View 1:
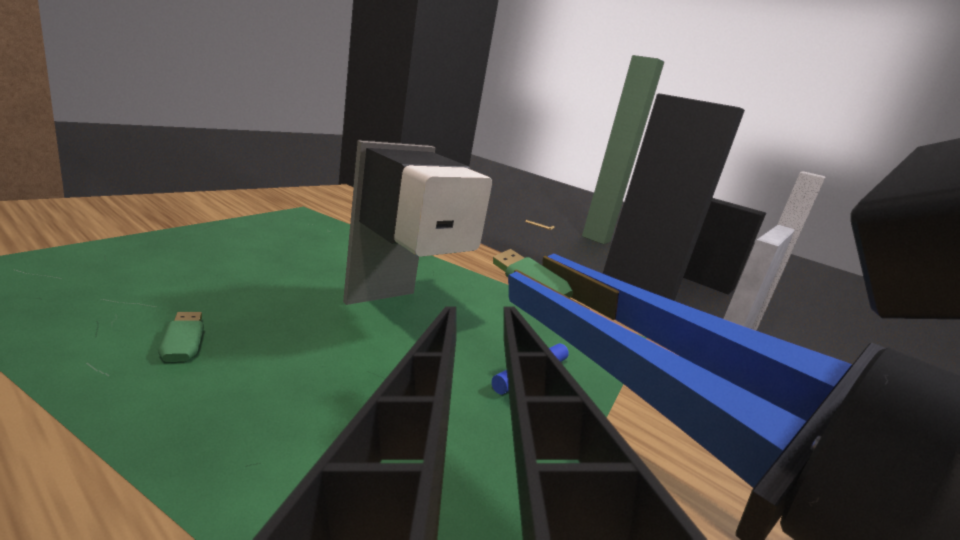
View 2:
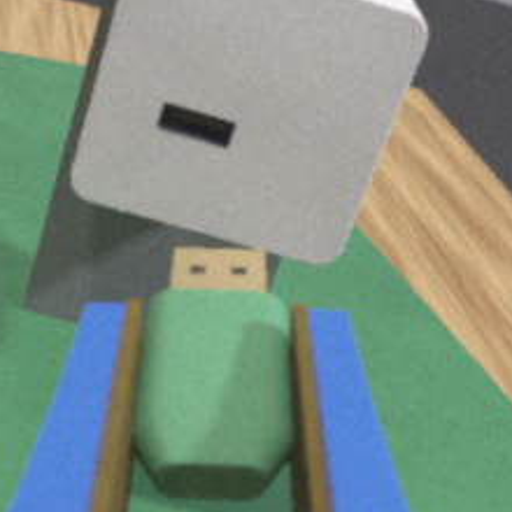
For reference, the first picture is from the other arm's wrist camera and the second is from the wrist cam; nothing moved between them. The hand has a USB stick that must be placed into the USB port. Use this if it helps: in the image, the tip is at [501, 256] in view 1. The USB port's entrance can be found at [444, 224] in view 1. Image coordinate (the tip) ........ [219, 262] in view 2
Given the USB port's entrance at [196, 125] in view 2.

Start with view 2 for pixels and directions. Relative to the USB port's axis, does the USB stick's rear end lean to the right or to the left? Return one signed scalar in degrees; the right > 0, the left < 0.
-1.0
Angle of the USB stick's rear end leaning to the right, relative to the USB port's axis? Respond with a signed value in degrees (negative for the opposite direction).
-1.0
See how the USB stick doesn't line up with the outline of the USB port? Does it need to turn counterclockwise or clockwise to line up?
clockwise
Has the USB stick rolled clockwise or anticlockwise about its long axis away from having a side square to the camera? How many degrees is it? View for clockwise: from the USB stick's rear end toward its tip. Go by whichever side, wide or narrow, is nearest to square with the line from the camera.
anticlockwise, 0.5°
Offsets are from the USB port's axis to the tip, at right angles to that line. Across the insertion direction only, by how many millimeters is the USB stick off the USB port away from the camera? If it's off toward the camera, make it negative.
+3.4 mm
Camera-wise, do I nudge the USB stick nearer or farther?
nearer
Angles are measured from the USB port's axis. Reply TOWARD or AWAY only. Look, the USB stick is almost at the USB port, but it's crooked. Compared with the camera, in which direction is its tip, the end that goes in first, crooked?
TOWARD
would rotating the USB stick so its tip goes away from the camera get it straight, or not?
yes
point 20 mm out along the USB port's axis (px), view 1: [467, 236]
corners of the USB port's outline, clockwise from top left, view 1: [436, 221], [454, 220], [452, 228], [435, 229]
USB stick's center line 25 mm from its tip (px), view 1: [535, 279]
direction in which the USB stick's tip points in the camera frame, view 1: [-0.63, -0.46, 0.63]
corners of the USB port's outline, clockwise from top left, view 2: [164, 101], [236, 123], [227, 149], [155, 128]
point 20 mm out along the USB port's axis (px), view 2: [193, 171]
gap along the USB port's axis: 43.2 mm
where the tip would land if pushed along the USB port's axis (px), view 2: [219, 146]
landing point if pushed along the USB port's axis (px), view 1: [450, 228]
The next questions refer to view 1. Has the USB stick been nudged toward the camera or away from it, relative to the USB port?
Away from it
